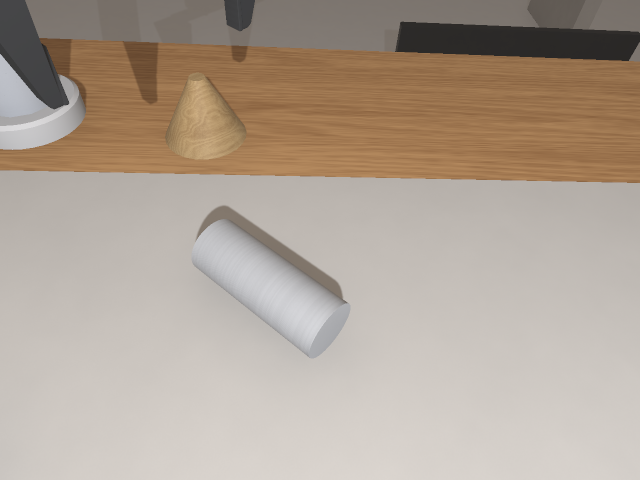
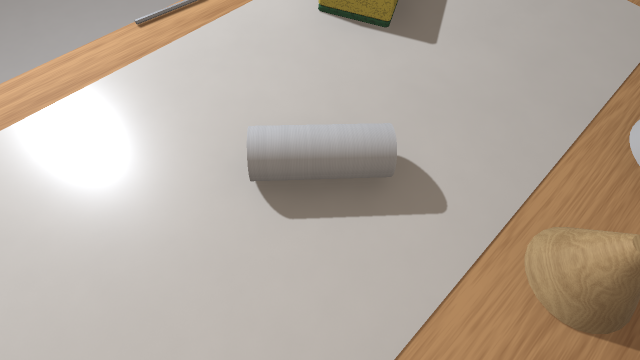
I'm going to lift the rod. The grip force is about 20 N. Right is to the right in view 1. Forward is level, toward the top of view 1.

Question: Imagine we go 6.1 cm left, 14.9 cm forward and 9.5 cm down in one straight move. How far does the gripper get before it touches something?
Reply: All the way
